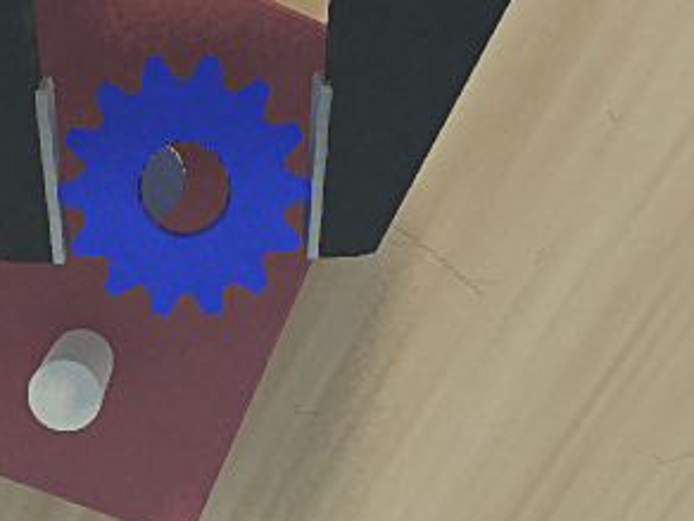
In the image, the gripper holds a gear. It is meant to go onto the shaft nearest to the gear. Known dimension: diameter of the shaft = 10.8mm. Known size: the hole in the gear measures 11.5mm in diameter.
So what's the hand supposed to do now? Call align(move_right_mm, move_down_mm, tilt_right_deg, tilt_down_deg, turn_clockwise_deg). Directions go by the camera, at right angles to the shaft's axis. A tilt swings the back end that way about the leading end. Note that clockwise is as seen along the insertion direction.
align(-5.5, -0.9, 0, 0, 0)
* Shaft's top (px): (144,179)
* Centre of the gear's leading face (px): (184,187)
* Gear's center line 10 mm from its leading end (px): (184,191)
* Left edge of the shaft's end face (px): (105,179)
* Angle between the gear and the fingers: 70°
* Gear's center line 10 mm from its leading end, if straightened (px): (184,190)
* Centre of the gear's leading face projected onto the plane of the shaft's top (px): (184,186)
